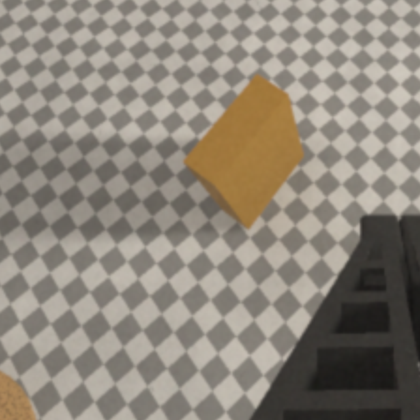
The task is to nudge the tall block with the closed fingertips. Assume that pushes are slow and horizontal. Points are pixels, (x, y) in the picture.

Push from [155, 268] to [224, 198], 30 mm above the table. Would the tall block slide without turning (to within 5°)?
Yes
